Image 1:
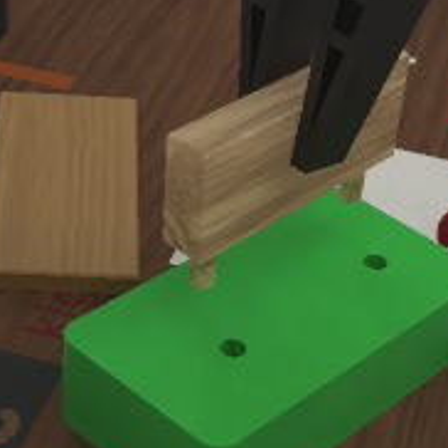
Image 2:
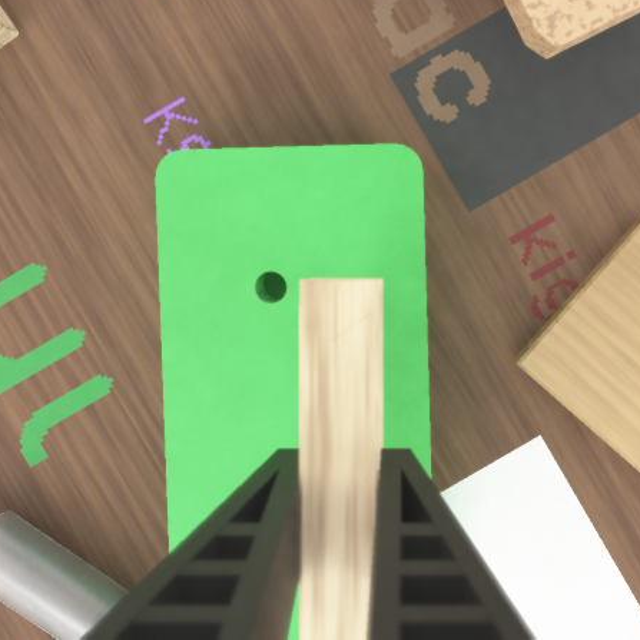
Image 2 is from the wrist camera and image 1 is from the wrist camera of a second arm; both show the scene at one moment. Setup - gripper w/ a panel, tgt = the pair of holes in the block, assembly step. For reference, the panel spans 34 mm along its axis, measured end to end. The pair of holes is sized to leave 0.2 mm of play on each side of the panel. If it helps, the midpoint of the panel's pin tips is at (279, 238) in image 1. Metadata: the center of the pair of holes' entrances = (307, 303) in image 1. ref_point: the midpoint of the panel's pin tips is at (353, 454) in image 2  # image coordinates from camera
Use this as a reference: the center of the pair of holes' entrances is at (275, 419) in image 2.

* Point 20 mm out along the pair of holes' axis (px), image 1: (321, 220)
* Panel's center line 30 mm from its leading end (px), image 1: (292, 111)
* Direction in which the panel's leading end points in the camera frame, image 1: [-0.05, 0.74, 0.67]
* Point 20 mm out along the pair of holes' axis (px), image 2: (257, 447)
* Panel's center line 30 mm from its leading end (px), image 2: (340, 497)
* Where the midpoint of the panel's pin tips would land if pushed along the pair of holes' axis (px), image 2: (355, 445)
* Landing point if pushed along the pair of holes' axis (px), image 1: (275, 263)

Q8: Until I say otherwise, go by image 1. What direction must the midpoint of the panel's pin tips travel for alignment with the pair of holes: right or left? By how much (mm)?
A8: Right, 7.8 mm

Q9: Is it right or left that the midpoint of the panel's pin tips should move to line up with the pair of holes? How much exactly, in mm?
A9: Right, 7.8 mm

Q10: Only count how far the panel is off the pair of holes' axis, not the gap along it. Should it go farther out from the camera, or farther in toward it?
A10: Farther in toward the camera, 11.4 mm.

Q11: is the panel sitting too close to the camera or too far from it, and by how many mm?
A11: too far from the camera, 11.4 mm

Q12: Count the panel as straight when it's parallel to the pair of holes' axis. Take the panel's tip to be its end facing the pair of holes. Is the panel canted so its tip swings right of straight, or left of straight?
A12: Right

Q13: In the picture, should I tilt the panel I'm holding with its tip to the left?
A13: Yes

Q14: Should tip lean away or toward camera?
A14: toward

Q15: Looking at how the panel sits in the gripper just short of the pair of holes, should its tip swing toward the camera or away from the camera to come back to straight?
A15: Its tip should swing 2° toward the camera.

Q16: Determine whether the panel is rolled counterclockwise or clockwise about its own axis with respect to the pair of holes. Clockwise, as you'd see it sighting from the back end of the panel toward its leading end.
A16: Clockwise

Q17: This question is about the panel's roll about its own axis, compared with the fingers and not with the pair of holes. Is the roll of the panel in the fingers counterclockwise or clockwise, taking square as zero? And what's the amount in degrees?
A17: 0°
